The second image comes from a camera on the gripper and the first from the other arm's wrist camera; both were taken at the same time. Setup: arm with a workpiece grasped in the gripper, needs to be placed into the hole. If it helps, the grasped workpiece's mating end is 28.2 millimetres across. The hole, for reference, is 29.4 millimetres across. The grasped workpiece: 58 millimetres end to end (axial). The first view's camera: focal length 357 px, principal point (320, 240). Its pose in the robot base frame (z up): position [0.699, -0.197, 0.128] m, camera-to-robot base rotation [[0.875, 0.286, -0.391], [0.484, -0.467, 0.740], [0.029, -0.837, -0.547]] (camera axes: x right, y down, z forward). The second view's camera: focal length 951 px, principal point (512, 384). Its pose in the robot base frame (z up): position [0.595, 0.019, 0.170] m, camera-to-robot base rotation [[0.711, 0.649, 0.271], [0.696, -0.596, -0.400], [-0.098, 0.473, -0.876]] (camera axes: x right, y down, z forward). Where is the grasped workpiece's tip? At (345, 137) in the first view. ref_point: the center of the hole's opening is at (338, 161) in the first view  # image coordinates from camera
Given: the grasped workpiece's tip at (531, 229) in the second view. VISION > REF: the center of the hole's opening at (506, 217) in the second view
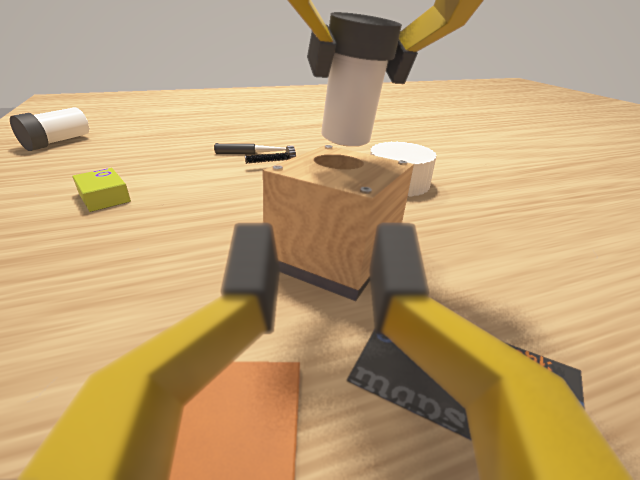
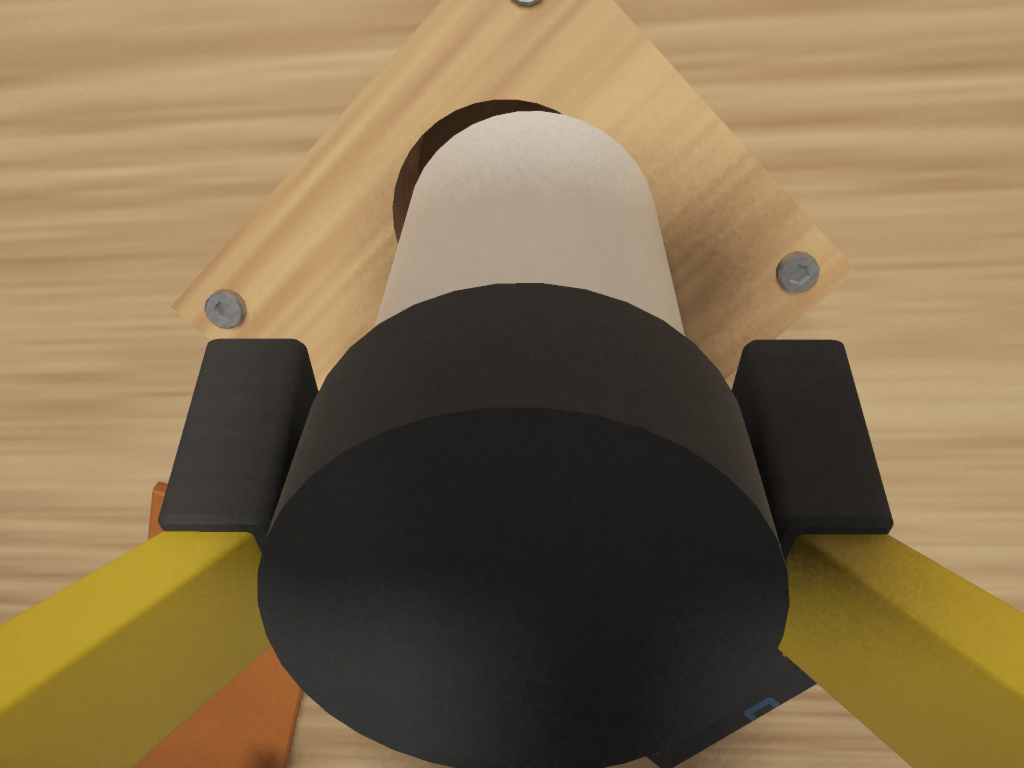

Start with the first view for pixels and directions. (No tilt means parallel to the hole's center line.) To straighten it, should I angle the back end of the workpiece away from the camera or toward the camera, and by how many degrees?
Away from the camera, 8.9 degrees
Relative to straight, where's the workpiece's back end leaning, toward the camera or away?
It's leaning toward the camera.
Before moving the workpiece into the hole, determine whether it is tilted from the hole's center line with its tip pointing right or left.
Left
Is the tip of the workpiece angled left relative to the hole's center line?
Yes
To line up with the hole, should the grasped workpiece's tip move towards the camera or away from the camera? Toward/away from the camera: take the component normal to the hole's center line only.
Towards
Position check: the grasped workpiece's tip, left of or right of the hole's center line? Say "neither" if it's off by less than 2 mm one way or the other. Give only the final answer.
Right
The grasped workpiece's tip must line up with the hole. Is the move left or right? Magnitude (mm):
2.5 mm left
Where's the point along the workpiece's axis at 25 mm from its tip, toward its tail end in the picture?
(353, 91)
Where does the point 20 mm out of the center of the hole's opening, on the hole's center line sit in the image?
(342, 125)
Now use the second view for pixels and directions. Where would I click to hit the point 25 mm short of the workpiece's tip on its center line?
(528, 346)
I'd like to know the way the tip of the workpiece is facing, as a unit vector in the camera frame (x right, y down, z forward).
[0.03, -0.57, 0.82]
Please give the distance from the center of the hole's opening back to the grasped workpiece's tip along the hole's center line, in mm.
13.3
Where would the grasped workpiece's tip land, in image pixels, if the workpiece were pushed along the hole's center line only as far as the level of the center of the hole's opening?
(533, 200)
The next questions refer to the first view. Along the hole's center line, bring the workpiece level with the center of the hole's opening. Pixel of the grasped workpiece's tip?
(343, 160)
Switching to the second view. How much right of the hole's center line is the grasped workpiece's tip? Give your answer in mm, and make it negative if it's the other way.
3.4
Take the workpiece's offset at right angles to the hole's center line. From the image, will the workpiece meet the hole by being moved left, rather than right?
Yes
